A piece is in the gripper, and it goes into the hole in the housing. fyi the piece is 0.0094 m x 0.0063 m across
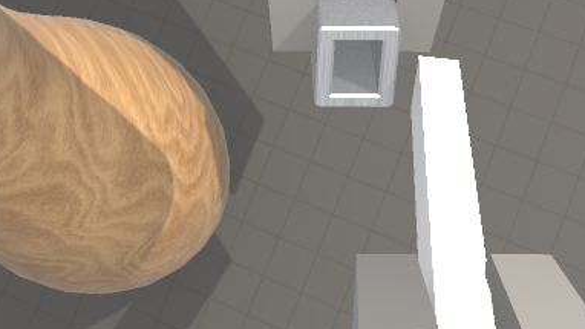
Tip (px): [434, 84]
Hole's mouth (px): [356, 69]
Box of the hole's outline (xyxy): [331, 42, 383, 95]
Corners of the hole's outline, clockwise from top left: [335, 42], [383, 42], [378, 95], [331, 95]
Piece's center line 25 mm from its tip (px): [441, 166]
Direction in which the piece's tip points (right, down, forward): [0.14, -0.40, 0.91]
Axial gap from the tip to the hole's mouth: 1.4 mm
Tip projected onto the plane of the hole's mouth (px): [433, 79]
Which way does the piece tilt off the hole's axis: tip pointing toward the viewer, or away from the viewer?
Away
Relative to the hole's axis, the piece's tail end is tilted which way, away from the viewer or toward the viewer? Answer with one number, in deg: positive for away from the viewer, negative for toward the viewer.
-12
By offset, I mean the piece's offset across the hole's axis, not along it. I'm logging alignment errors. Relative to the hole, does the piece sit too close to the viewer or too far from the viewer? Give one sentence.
It sits too far from the viewer.
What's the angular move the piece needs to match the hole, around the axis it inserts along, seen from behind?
3 degrees counterclockwise
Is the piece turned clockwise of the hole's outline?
Yes.
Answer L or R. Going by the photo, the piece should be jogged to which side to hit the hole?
L
